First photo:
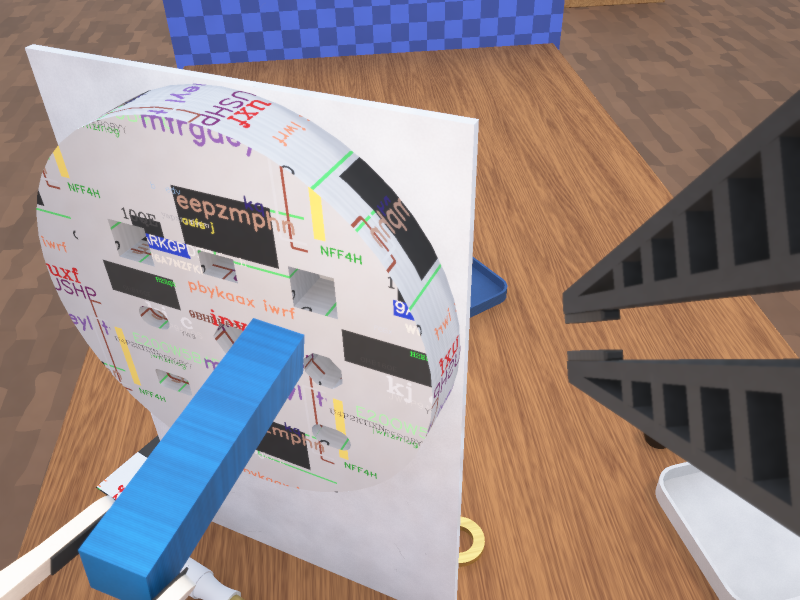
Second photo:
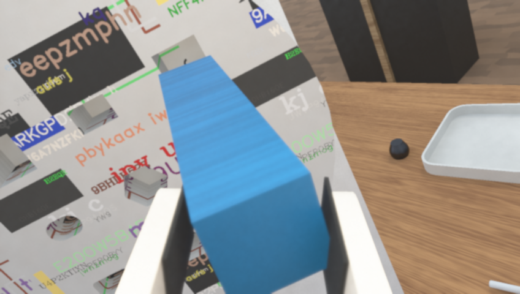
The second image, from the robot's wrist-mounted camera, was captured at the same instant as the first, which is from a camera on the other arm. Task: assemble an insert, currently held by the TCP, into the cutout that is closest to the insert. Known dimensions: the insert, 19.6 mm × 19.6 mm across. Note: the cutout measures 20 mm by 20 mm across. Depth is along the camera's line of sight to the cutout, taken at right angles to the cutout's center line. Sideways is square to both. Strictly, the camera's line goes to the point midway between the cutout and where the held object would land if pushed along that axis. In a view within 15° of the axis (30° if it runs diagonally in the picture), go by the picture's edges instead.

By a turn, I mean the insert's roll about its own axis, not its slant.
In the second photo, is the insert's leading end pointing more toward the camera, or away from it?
Away
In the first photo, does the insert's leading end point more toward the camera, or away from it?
Away
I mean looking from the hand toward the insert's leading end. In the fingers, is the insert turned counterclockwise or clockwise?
Counterclockwise
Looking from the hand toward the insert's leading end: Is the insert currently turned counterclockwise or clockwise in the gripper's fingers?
Counterclockwise
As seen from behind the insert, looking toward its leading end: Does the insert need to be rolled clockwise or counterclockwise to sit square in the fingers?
Clockwise
